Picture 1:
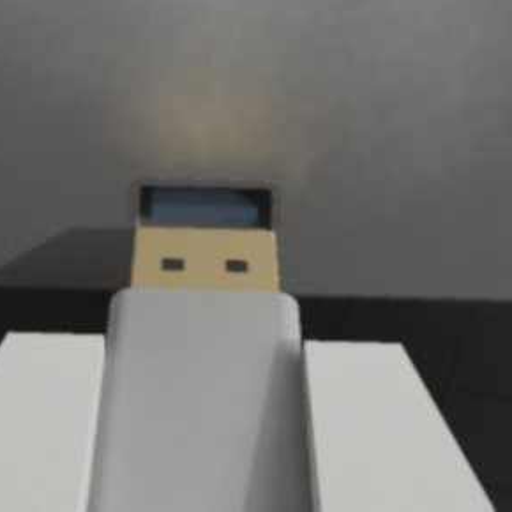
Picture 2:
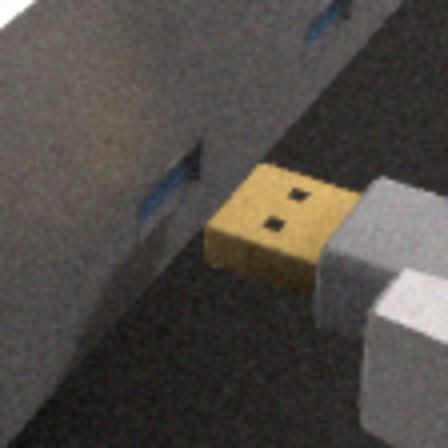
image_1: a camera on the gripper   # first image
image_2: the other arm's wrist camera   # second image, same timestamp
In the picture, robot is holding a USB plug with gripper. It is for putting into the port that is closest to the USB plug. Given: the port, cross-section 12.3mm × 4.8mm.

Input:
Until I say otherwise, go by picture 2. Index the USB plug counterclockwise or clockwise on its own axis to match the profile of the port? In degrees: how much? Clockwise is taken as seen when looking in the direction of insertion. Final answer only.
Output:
0°
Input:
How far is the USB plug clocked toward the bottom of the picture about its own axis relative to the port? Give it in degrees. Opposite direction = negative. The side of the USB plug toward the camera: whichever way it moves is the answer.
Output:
0
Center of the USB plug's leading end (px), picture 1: (205, 249)
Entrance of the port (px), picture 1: (204, 209)
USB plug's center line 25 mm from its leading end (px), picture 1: (201, 446)
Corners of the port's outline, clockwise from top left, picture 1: (136, 184), (273, 188), (271, 233), (137, 230)
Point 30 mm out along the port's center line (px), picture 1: (199, 431)
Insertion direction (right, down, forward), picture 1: [0.04, -0.43, 0.90]
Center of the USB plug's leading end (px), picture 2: (231, 210)
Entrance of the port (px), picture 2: (170, 191)
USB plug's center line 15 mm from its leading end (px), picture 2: (374, 258)
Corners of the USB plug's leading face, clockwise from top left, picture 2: (260, 160), (257, 197), (201, 262), (203, 224)
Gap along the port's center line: 6.6 mm
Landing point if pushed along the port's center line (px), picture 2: (171, 190)
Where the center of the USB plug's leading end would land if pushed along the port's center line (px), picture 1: (205, 209)
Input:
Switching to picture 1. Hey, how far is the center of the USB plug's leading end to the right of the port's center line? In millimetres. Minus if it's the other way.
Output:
0.1
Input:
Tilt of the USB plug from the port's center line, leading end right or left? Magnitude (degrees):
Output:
0°
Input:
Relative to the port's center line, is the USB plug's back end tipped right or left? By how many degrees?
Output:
0°
